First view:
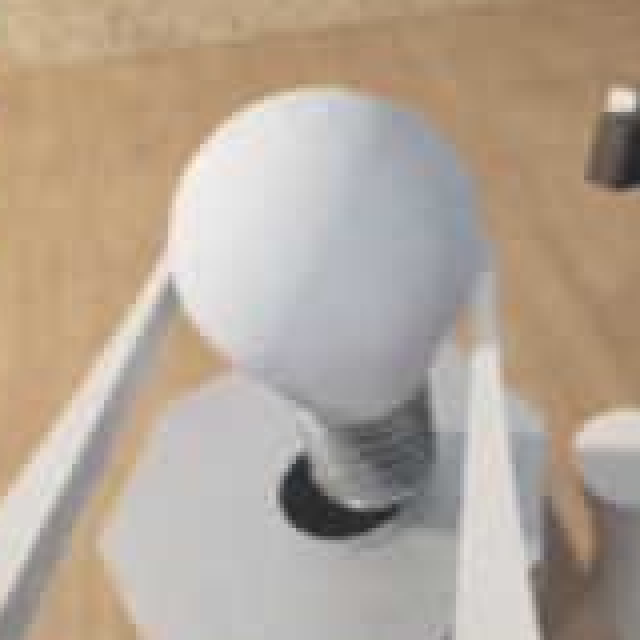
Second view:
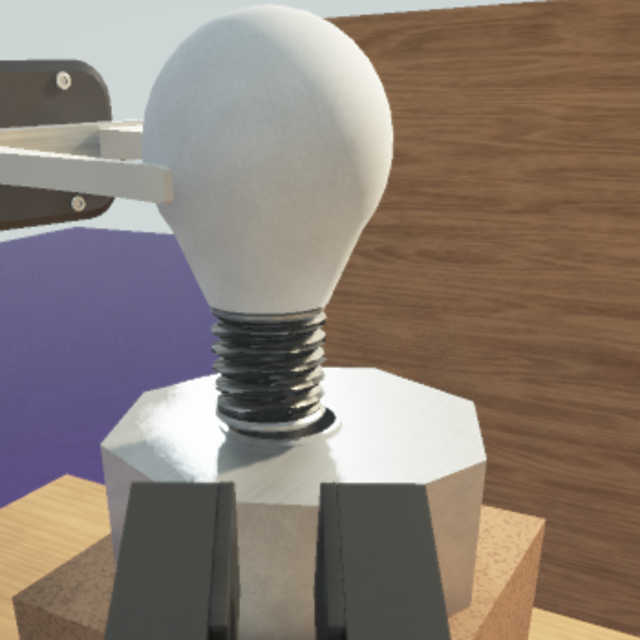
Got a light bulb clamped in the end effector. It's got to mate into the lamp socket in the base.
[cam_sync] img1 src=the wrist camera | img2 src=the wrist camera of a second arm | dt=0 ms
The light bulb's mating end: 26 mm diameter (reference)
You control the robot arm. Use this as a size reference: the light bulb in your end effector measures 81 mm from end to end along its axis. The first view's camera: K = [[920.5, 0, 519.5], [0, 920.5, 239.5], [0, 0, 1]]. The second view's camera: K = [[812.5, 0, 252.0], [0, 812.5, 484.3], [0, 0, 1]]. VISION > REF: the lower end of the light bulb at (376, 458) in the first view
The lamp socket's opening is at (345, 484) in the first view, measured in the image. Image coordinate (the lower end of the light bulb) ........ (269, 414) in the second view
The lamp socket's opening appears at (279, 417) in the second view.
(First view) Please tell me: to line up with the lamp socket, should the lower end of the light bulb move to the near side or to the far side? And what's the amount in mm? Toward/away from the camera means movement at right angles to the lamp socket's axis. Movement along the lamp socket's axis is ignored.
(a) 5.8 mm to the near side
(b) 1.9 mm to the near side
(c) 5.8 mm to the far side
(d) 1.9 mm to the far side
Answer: b
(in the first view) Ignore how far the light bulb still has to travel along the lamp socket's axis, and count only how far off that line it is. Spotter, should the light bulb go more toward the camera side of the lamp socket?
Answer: Yes
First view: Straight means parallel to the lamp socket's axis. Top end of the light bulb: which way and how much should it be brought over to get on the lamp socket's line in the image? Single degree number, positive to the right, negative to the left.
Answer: 2°
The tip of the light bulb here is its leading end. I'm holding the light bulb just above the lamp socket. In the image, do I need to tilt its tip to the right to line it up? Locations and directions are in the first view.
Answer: No
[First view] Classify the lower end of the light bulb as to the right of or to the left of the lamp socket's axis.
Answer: Right
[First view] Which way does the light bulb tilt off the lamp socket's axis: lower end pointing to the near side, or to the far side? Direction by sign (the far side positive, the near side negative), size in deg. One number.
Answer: 1
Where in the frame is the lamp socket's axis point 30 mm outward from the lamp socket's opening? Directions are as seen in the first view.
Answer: (325, 379)
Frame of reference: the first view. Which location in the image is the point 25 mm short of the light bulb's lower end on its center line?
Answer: (358, 373)
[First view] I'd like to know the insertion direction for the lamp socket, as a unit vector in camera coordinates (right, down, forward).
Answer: [0.01, 0.80, 0.60]
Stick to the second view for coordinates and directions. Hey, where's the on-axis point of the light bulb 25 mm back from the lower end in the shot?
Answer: (268, 305)
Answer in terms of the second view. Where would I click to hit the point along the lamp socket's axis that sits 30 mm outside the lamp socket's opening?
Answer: (278, 292)
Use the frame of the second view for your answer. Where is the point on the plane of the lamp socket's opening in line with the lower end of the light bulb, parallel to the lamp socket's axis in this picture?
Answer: (269, 428)
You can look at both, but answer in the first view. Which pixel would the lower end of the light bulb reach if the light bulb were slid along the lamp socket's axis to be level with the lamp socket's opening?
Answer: (377, 469)
